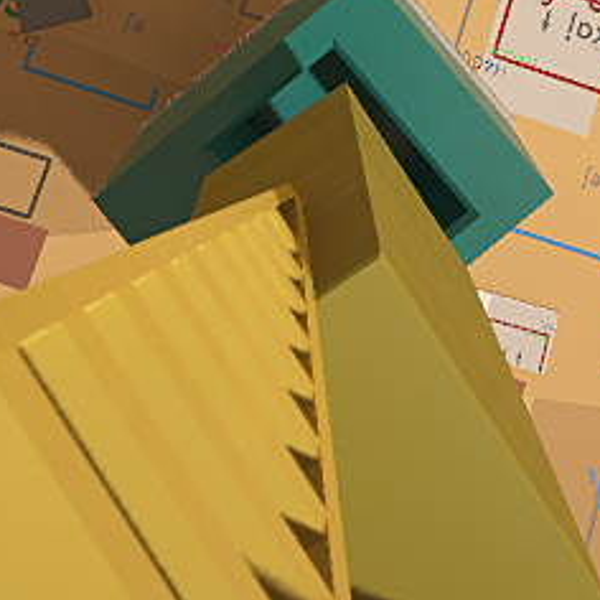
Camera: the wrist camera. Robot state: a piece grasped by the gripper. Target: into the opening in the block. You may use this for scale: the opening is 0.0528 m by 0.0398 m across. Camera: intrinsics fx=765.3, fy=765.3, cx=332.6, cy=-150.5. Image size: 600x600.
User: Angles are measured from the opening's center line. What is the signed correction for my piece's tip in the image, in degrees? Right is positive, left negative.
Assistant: 3°
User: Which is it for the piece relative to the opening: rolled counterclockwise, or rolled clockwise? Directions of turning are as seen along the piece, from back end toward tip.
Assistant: clockwise
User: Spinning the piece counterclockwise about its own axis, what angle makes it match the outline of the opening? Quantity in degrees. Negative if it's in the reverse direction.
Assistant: 7
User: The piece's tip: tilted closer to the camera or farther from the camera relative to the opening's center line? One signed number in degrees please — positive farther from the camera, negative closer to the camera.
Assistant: 2
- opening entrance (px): [339, 182]
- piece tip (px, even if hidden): [337, 223]
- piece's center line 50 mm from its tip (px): [351, 363]
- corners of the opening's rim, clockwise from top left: [209, 151], [332, 48], [470, 214], [346, 317]
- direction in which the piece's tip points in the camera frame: [-0.04, 0.05, 1.00]
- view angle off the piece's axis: 23°
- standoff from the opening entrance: 18.2 mm
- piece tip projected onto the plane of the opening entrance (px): [338, 188]
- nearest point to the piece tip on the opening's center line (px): [339, 217]
